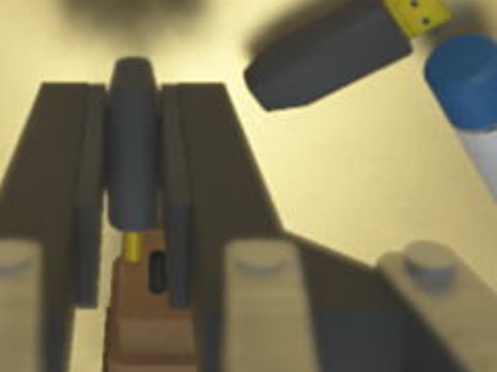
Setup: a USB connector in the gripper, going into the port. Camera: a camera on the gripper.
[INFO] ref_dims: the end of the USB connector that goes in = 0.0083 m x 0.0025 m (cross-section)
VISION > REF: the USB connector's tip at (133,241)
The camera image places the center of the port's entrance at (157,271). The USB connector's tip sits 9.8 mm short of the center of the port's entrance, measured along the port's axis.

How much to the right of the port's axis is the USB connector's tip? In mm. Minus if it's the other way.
-4
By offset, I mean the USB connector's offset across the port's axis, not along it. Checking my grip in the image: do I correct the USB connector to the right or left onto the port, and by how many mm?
Right, 4 mm
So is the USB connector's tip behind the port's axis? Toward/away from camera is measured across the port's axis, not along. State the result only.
No
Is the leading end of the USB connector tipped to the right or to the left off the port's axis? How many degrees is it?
2 degrees left
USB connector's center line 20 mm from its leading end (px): (133,136)
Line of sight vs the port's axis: 41 degrees
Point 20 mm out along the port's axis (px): (155,176)
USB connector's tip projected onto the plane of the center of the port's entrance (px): (135,286)
